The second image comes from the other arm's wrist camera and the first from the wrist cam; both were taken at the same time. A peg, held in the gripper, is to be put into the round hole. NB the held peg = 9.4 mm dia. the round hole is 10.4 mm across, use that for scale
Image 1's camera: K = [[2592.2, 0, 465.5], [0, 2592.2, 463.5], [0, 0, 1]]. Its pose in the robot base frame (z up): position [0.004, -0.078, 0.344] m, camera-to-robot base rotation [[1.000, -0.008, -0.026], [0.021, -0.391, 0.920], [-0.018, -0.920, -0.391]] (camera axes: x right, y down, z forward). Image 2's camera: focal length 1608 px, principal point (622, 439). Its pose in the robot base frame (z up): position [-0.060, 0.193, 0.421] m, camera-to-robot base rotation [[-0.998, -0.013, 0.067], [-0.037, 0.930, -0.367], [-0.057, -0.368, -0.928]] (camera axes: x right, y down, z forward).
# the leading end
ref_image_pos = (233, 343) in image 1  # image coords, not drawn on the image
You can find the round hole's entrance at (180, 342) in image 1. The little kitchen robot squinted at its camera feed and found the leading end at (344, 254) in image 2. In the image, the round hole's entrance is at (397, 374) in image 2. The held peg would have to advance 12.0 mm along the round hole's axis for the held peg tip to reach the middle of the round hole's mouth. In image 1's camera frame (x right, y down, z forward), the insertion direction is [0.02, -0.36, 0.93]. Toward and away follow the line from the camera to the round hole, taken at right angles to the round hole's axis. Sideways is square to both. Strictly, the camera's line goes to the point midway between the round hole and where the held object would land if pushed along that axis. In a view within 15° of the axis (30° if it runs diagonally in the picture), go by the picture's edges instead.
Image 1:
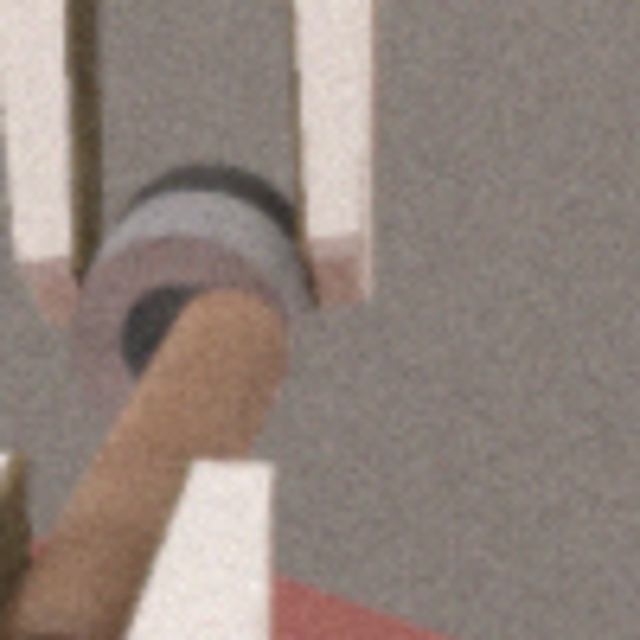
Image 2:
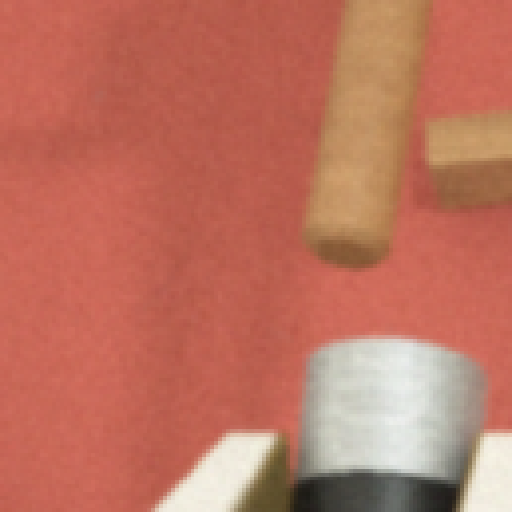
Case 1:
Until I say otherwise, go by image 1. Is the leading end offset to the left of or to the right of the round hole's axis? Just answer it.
right
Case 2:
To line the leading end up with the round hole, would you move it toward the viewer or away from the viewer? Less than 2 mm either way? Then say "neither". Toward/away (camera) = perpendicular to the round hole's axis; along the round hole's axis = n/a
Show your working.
Image 1: leading end at (233, 343), round hole at (180, 342)
Image 2: leading end at (344, 254), round hole at (397, 374)
Let g be the gap along the axis, d the offset away from image 1's camera, and s the offset to the right in image 1
s ≈ 4.0 mm
In image 1 it looks -1.5 mm out along the axis: 0.34 g + 0.94 d - 0.03 s = -1.5
In image 2 it looks 12.1 mm out along the axis: 0.93 g - 0.3 d - 0.21 s = 12.1
Solving: g = 12.0 mm, d = -5.8 mm
Answer: away
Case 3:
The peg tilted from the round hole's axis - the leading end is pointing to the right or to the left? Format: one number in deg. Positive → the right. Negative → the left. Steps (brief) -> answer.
Leading end at (233, 343)
50 mm back along its center line: (95, 609)
If it were straight, that would be at (146, 602)
The difference has a component of 46.2 px to the left
At about 16.42 px/mm, that's 46.2 / 16.42 = 2.8 mm
Its rear end leans asin(2.8 / 50) = 3° that way, so its leading end points to the right
Answer: 3
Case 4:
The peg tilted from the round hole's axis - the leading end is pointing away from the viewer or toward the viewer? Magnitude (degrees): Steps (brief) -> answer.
If it were straight, the peg would be seen about 20° from end-on
It's seen about 22° from end-on
Its rear end leans 22 - 20 = 2° away from the viewer, so its leading end points toward the viewer
Answer: toward, 2 degrees
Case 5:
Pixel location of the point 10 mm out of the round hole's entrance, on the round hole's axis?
(165, 382)
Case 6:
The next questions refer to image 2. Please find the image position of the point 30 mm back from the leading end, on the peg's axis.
(387, 15)
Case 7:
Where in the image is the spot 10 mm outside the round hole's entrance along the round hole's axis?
(405, 287)
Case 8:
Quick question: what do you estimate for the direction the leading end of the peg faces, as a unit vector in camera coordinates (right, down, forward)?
[-0.10, 0.93, -0.34]
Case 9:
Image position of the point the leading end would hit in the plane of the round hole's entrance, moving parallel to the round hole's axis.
(333, 359)
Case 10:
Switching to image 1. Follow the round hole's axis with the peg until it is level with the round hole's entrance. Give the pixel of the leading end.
(248, 297)
